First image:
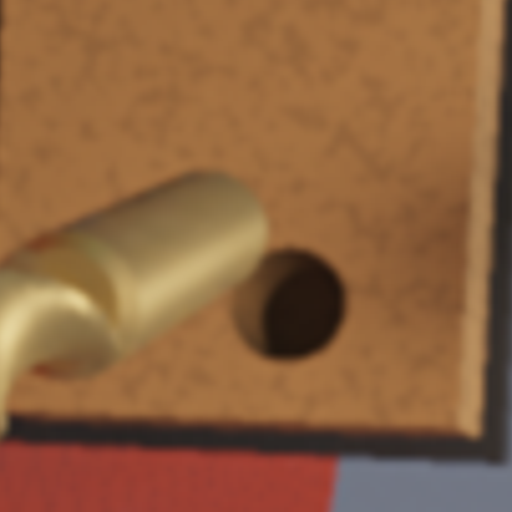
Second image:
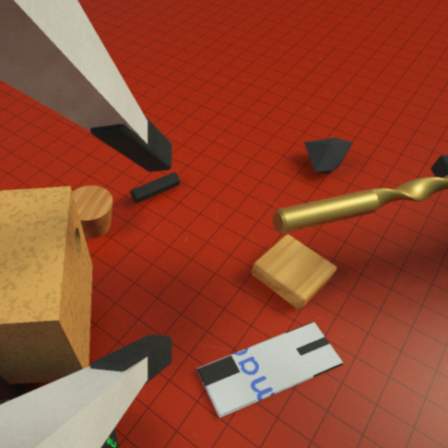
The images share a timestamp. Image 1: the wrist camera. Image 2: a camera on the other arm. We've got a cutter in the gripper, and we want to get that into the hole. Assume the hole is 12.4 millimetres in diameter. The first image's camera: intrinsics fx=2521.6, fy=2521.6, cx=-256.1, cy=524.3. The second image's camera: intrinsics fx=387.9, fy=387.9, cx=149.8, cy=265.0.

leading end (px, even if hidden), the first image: (206, 229)
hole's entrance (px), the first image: (288, 304)
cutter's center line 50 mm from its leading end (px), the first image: (20, 331)
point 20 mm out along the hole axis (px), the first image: (260, 288)
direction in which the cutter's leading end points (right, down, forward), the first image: [0.39, -0.23, 0.89]
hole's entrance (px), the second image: (78, 242)
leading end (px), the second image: (277, 222)
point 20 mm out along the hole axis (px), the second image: (129, 239)
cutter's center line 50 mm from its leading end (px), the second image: (389, 196)
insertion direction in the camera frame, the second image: [-1.00, 0.06, 0.00]
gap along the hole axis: 77.1 mm
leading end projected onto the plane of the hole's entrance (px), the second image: (76, 235)
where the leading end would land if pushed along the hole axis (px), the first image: (329, 309)
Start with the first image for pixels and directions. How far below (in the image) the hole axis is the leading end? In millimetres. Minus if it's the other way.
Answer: 0.7
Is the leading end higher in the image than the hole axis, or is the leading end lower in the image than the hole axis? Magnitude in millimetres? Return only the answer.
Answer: lower, 0.7 mm
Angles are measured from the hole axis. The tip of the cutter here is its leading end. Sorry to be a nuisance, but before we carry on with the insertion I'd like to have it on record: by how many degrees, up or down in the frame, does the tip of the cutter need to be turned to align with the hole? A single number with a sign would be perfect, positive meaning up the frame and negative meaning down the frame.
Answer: -13°
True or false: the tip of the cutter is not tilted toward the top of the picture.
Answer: False
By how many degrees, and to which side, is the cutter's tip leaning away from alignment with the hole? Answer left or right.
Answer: 3 degrees, right
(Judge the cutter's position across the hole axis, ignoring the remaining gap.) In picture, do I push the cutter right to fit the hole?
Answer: No
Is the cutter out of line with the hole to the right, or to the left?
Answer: right
